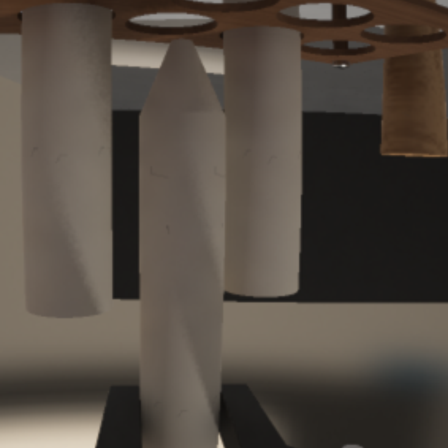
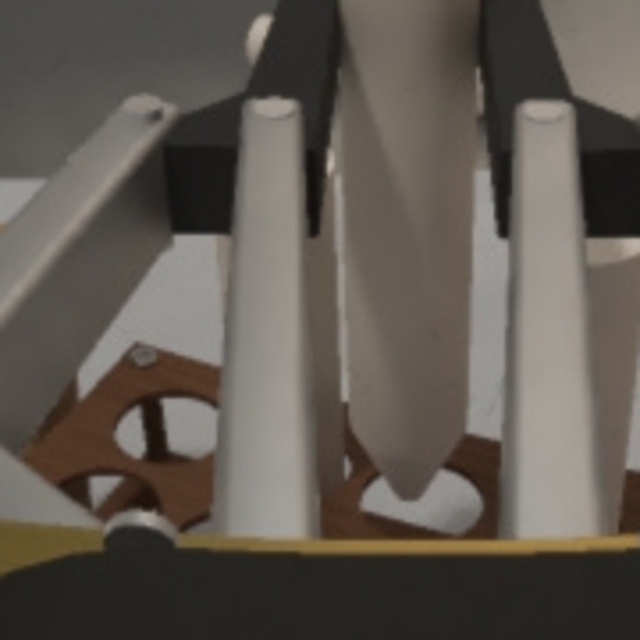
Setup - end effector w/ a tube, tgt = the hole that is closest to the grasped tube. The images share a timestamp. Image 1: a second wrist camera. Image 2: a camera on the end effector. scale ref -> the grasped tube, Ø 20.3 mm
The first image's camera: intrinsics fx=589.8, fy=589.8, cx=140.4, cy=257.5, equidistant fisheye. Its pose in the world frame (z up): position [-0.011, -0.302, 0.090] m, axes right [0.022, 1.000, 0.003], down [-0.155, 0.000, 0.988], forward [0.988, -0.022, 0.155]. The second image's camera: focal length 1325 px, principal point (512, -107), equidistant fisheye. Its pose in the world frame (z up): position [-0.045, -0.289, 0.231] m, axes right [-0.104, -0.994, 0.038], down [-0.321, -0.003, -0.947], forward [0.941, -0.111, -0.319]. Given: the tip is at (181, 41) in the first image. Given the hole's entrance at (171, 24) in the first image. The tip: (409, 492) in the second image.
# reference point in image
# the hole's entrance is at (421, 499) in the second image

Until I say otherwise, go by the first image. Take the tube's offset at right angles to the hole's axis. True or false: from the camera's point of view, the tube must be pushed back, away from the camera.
True

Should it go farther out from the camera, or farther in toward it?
Farther out from the camera, 3 mm.

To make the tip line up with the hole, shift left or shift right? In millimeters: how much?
left, 2 mm

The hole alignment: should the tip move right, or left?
left

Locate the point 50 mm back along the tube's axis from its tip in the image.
(182, 250)

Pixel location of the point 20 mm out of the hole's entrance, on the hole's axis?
(172, 105)

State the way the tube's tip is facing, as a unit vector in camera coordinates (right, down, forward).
[0.00, -0.99, -0.15]

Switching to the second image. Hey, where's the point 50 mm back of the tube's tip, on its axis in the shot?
(408, 268)

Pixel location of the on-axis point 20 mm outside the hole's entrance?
(421, 419)

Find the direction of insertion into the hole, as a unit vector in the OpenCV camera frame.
[-0.04, 0.95, 0.32]

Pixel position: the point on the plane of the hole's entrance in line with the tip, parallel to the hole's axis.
(409, 510)

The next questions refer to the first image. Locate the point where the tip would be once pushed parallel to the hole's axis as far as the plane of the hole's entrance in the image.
(181, 22)
